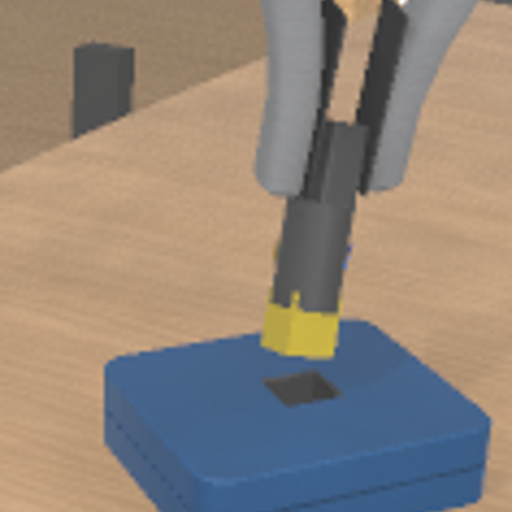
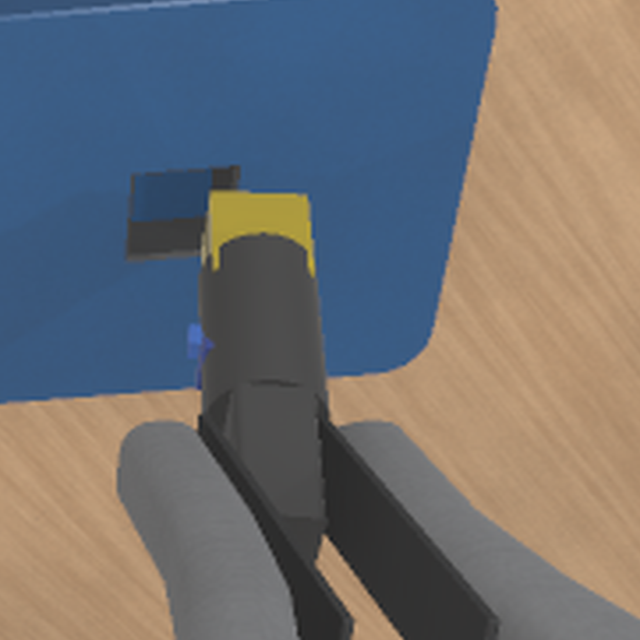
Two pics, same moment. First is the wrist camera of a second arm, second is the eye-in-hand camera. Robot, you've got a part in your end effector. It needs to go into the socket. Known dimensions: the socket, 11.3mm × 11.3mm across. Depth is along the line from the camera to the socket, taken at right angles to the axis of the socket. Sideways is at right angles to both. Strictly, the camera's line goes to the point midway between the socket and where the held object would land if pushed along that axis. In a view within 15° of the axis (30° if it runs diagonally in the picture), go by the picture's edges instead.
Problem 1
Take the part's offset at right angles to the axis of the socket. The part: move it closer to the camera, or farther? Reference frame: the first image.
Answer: Farther

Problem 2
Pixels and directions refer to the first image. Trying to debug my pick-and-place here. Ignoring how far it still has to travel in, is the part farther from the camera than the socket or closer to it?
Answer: Closer

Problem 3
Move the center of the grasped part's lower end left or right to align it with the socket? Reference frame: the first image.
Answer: Right

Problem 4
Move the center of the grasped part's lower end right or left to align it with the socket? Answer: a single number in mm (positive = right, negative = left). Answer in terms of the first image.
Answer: 1.4

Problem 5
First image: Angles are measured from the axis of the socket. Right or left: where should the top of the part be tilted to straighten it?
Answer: left

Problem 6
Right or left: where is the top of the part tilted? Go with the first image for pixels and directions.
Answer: right

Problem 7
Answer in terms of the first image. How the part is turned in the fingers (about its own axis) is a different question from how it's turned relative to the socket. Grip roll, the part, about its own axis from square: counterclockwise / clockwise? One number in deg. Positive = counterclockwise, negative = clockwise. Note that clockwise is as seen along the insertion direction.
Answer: 8

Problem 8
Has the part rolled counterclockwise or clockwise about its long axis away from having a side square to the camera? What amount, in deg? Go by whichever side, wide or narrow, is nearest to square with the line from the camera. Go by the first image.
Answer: Hard to tell from this view: probably between 13 deg counterclockwise and 51 deg counterclockwise. A closer look or another angle would help.

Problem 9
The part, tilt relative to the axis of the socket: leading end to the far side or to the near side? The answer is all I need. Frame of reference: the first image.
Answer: Near side

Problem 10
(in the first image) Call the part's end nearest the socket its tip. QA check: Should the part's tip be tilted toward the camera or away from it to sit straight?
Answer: The tip should be tilted 18° away from the camera.

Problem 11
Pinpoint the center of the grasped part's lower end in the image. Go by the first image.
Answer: (296, 352)

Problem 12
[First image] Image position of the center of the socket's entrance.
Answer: (301, 387)

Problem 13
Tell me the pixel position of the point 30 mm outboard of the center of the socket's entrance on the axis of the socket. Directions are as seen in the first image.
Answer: (312, 240)

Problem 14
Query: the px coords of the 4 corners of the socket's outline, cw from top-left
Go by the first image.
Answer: (262, 380), (314, 371), (341, 395), (288, 405)

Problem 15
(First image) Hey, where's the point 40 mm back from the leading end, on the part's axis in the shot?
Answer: (332, 136)

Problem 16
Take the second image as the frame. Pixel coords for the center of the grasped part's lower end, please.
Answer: (253, 222)

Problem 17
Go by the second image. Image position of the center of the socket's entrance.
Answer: (181, 214)

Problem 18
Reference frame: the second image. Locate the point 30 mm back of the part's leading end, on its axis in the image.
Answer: (267, 443)

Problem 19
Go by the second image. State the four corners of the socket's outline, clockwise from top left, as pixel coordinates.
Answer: (136, 178), (235, 169), (226, 250), (129, 258)

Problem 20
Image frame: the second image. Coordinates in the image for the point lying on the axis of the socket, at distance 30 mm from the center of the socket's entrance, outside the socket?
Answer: (261, 374)

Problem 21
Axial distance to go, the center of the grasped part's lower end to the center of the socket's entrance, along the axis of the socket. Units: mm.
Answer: 10.5 mm

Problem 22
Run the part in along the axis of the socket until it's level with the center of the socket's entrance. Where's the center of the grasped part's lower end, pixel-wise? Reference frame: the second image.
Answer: (225, 173)

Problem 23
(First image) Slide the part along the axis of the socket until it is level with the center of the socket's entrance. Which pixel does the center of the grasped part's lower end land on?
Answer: (293, 403)

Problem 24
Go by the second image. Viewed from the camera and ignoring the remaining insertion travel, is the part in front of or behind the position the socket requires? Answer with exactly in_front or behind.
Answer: in_front

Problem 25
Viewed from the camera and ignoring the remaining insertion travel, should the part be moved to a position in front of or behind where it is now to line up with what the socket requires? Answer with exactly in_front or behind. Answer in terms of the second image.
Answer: behind
